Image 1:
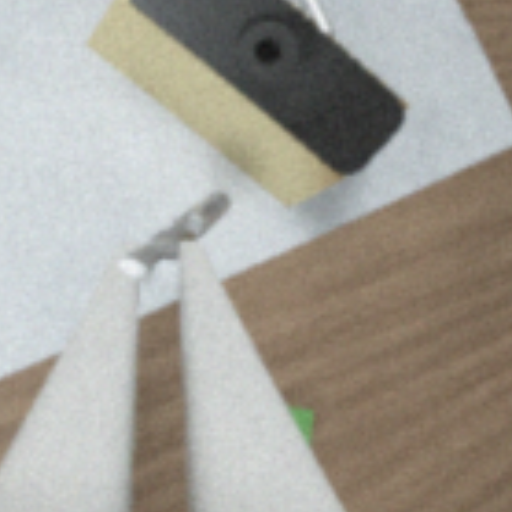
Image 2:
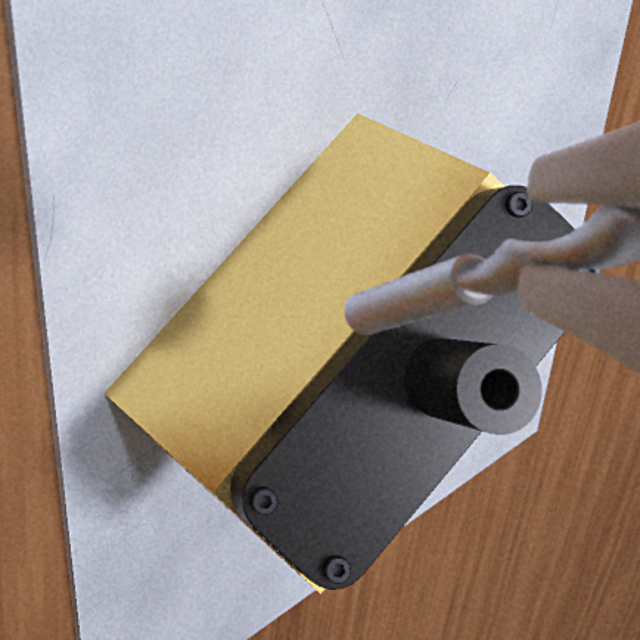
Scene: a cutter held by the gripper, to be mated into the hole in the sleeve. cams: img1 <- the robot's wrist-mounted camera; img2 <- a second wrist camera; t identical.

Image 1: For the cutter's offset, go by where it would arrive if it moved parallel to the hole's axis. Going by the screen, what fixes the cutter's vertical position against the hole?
Bring it higher
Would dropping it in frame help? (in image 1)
No
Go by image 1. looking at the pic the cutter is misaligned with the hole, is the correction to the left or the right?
to the right
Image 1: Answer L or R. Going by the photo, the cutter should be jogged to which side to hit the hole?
R
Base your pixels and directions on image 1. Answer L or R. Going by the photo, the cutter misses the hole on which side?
L
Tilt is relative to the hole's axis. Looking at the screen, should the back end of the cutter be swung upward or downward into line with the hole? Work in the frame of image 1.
downward
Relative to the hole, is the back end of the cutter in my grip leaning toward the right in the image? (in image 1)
No
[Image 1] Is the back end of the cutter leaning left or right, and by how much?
Left, 11°
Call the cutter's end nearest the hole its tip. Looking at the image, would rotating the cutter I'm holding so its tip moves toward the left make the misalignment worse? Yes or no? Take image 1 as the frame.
No
